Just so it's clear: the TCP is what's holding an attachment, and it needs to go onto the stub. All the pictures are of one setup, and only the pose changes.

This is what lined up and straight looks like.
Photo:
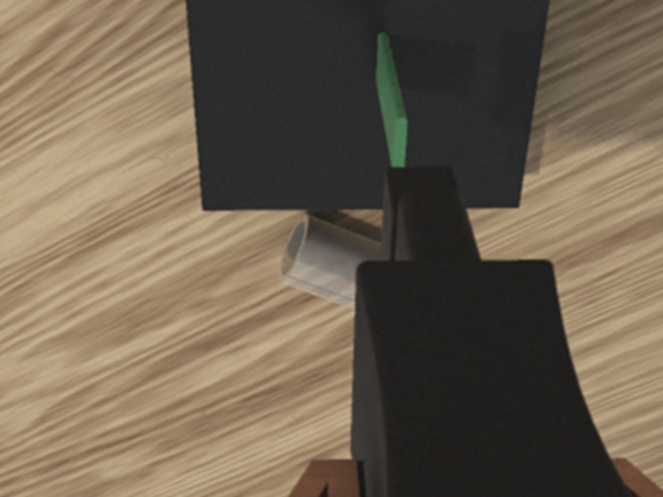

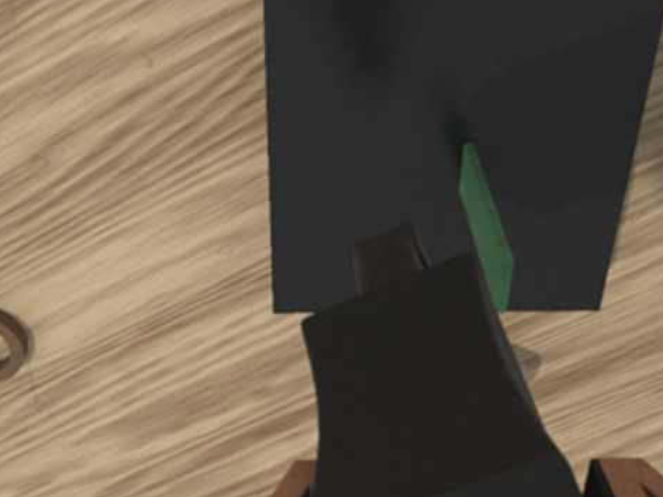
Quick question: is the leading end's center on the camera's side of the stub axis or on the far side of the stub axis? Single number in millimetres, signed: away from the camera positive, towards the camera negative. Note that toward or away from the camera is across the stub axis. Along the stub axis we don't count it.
-10.9
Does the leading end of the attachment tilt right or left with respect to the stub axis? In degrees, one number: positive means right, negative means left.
-3
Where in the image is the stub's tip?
(504, 286)
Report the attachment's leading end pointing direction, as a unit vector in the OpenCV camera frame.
[0.01, -0.38, 0.93]

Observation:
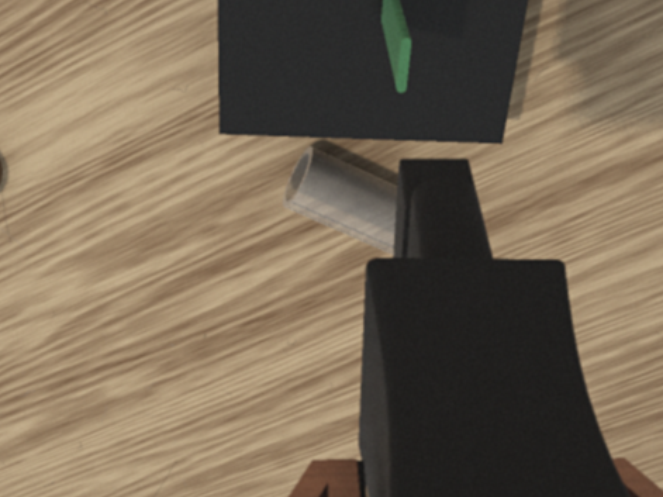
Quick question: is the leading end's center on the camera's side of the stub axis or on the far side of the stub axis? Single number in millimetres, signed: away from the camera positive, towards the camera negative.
0.3
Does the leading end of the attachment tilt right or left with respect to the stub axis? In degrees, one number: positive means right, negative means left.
2
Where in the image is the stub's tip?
(403, 65)
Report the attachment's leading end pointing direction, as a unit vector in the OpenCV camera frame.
[0.03, -0.59, 0.81]
